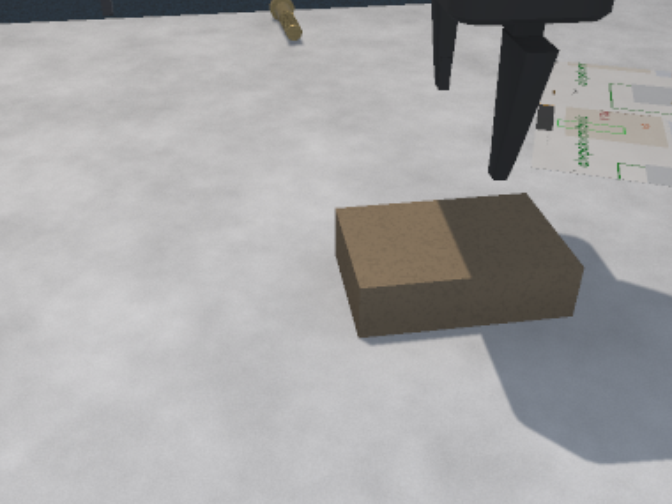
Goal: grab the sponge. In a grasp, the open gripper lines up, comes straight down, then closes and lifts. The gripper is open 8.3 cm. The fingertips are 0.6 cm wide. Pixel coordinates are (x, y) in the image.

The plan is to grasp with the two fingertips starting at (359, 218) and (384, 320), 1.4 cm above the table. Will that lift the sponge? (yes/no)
yes
